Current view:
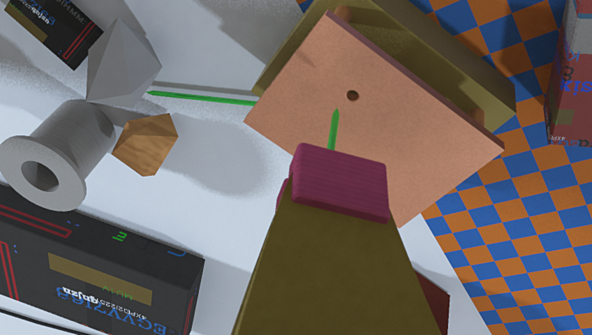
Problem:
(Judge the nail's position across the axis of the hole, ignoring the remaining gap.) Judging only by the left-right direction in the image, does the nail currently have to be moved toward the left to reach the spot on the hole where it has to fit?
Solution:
No

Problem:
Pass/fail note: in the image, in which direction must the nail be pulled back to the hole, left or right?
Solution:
Right

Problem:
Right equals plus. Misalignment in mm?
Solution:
-3 mm

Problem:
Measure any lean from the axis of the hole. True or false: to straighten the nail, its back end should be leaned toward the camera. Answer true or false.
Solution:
true

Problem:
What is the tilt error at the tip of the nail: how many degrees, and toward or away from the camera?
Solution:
2° toward the camera

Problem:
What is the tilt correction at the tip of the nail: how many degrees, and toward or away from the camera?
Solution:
2° away from the camera

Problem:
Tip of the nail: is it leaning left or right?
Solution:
Left.

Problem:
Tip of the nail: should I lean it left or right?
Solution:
Right.

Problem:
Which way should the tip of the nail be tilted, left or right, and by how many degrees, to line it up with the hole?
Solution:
Right, 7 degrees
